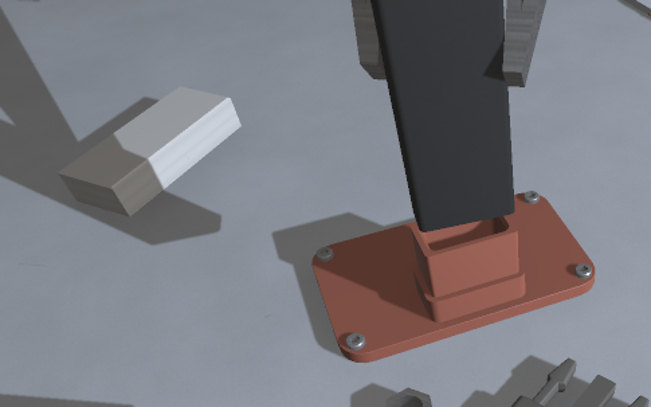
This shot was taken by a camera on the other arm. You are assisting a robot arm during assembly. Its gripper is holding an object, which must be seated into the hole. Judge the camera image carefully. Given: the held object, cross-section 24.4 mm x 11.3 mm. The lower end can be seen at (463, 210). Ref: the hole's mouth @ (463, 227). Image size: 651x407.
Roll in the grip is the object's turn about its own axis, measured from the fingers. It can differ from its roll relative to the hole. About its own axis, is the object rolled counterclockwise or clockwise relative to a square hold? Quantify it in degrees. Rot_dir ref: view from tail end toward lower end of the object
counterclockwise, 23°

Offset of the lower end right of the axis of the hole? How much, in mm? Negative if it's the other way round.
1

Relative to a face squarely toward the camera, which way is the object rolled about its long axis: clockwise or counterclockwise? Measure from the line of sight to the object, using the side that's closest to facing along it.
counterclockwise

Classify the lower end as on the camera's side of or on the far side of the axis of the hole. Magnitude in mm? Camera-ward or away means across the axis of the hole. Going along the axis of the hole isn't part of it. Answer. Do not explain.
camera's side, 26 mm

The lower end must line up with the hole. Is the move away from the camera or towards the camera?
away

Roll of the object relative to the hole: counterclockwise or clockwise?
clockwise

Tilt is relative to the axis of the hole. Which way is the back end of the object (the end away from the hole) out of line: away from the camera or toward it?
Away from the camera

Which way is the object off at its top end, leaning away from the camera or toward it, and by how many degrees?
Away from the camera, 2°
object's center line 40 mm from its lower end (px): (441, 41)
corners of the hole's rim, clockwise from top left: (420, 227), (494, 206), (507, 228), (431, 249)

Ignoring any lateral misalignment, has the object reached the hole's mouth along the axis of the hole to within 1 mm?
no
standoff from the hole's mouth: 26 mm
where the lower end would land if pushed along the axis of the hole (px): (472, 286)
